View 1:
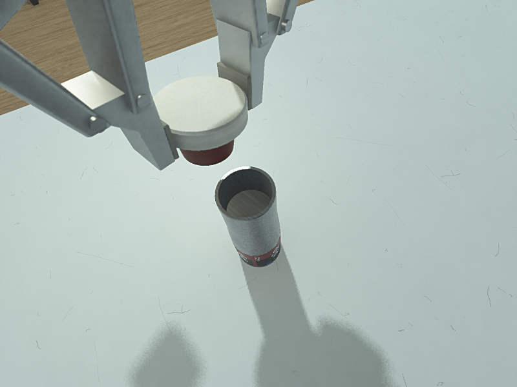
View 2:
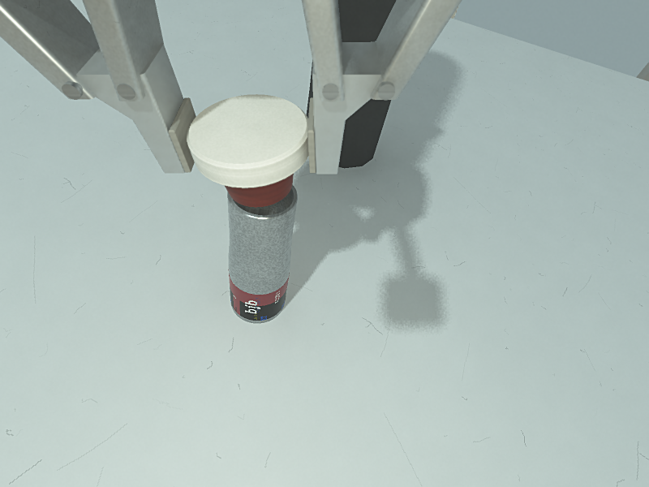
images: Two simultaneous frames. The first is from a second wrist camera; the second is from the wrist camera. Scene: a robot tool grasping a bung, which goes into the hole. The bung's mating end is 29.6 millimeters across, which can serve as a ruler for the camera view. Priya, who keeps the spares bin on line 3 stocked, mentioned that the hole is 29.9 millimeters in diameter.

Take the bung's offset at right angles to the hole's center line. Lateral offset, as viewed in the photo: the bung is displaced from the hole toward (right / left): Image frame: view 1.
Left
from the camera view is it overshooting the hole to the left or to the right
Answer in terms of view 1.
to the left
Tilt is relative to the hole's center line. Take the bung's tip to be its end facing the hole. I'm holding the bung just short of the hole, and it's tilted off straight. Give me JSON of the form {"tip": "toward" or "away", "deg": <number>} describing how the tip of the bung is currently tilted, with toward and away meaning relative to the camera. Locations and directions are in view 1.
{"tip": "toward", "deg": 8}
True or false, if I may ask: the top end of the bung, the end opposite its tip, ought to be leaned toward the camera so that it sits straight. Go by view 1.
True
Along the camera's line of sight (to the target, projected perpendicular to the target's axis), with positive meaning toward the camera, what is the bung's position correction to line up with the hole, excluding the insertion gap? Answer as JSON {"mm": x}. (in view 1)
{"mm": 17.7}
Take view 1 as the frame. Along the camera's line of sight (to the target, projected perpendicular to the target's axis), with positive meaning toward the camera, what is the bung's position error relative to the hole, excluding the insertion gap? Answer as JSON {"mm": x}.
{"mm": -17.7}
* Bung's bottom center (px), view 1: (207, 147)
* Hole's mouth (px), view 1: (245, 191)
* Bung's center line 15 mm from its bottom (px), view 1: (202, 122)
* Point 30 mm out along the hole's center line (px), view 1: (237, 160)
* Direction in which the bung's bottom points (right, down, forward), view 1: [0.01, 0.61, 0.79]
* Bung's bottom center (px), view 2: (260, 183)
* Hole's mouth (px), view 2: (263, 193)
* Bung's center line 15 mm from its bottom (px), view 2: (253, 152)
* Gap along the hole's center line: 23.7 mm
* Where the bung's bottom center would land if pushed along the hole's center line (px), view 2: (258, 224)
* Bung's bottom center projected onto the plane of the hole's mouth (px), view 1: (217, 172)
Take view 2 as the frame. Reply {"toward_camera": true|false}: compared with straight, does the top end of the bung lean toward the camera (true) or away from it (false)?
{"toward_camera": true}
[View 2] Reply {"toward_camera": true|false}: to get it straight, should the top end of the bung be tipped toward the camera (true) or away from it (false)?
{"toward_camera": false}
